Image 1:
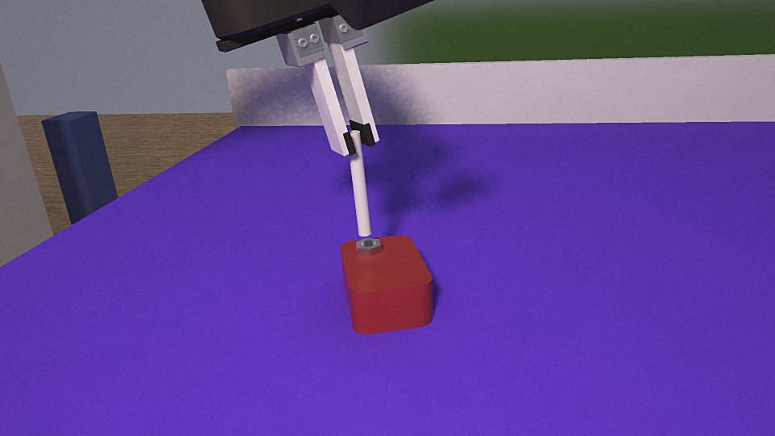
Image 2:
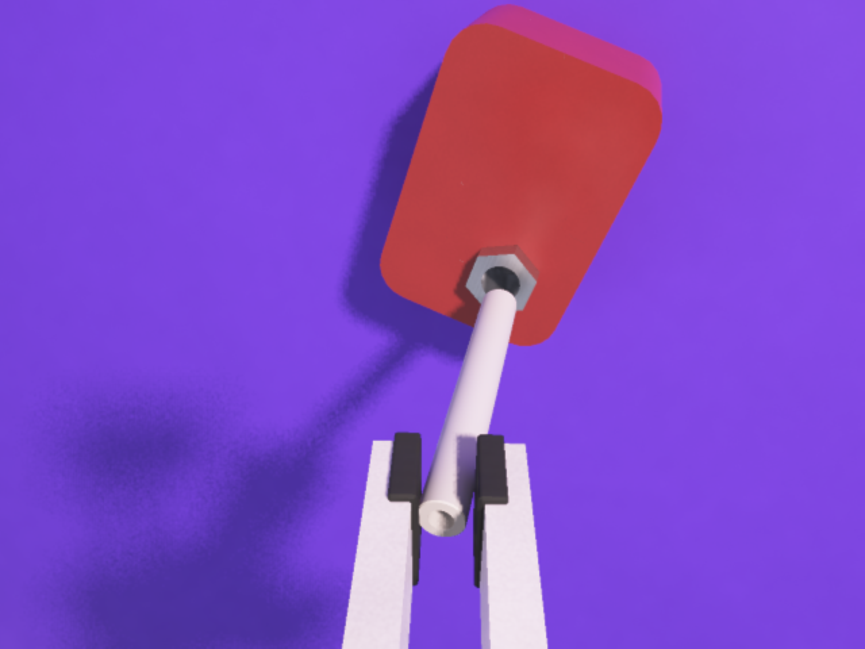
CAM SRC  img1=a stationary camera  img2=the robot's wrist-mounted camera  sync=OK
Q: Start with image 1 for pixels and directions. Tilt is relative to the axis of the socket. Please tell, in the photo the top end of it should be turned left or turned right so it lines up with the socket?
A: right
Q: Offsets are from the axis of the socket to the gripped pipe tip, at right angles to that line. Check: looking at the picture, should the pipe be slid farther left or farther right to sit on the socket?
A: Farther right
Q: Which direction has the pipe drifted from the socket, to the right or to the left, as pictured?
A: It has drifted to the left.
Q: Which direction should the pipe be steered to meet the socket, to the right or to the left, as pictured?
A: It should be steered to the right.
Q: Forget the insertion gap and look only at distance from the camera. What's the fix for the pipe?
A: Move it toward the camera.
